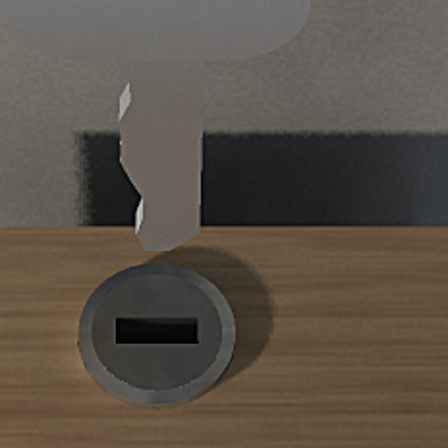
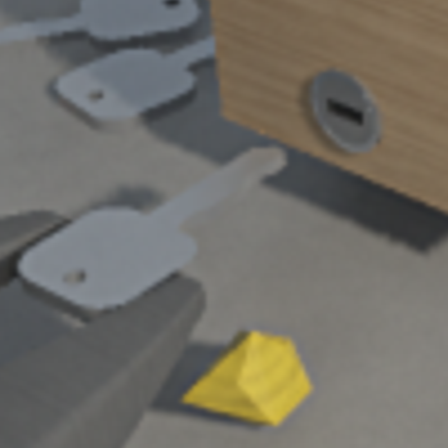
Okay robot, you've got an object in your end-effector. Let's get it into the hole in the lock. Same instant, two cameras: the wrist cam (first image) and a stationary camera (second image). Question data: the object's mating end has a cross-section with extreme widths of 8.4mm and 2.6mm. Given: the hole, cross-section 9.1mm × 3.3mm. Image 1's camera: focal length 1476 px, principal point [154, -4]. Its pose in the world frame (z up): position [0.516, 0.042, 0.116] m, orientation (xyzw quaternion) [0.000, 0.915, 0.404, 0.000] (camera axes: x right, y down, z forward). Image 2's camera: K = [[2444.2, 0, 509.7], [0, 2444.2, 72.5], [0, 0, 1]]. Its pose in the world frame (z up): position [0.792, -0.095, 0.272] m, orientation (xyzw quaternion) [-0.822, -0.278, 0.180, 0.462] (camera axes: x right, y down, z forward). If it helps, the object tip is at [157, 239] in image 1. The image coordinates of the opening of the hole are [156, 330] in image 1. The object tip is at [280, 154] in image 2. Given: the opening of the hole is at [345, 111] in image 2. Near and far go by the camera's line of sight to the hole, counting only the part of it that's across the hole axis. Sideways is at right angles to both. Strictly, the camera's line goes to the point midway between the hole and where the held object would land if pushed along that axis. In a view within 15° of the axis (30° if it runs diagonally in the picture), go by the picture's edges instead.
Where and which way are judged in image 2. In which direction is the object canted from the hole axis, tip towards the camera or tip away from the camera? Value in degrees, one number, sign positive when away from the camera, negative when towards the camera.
0
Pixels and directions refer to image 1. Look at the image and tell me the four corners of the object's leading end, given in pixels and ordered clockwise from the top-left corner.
[144, 228], [169, 228], [169, 250], [144, 250]
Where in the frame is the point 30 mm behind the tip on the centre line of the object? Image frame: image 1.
[155, 47]
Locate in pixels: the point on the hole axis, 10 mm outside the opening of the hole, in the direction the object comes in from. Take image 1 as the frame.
[157, 282]
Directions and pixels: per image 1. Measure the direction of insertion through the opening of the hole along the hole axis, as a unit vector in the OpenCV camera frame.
[0.00, 0.67, 0.74]
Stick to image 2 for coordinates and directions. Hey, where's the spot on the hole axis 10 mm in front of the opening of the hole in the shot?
[309, 134]
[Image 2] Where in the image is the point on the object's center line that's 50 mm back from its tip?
[79, 284]
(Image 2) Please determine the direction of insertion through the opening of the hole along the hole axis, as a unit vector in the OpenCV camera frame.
[0.62, -0.42, 0.66]
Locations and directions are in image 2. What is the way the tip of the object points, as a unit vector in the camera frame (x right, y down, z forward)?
[0.62, -0.42, 0.66]
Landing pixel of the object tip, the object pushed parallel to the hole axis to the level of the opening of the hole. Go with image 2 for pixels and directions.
[345, 112]
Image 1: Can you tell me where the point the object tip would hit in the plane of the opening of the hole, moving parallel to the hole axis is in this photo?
[157, 329]
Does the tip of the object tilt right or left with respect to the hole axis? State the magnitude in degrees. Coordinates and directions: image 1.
0°
